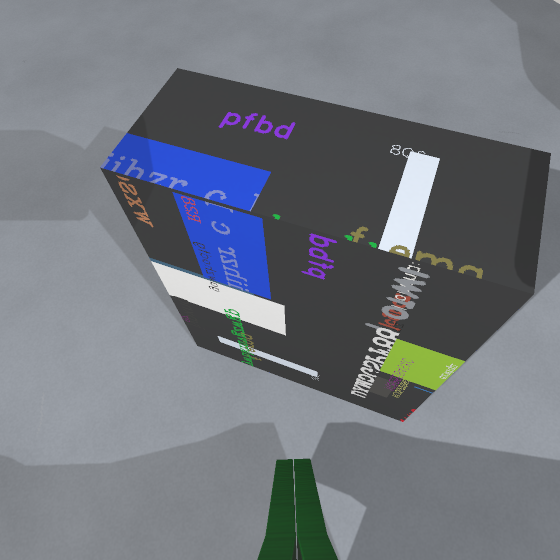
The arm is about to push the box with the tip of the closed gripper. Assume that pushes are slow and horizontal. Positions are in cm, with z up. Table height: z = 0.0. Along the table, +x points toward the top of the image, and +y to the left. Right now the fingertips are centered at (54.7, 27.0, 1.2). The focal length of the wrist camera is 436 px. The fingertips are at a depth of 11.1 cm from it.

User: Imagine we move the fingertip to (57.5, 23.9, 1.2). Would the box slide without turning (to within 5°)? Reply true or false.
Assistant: false
